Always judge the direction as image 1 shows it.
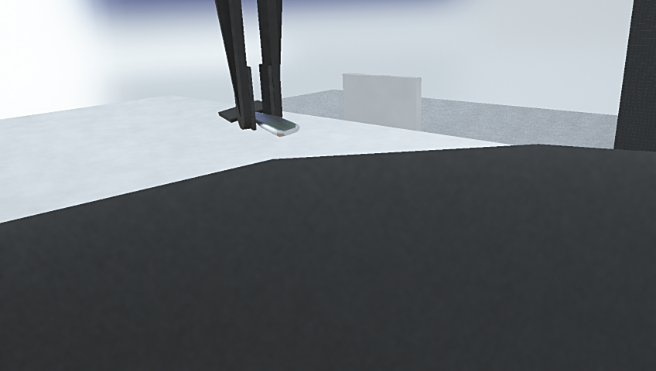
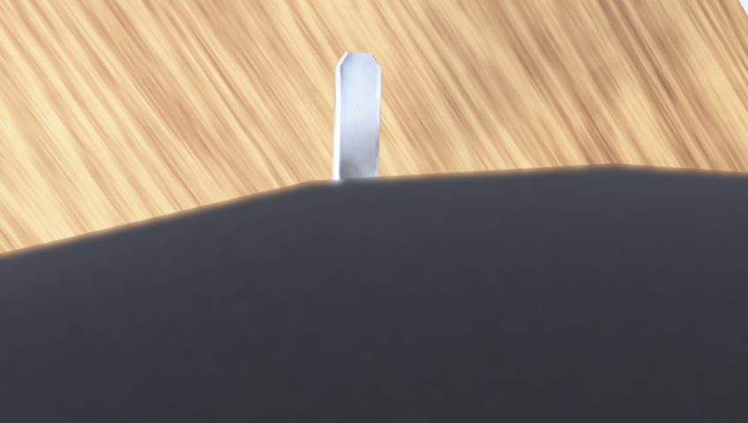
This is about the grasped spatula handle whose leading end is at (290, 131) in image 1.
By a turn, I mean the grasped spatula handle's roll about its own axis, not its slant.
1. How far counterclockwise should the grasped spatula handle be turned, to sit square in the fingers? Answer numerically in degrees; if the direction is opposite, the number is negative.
-11.1
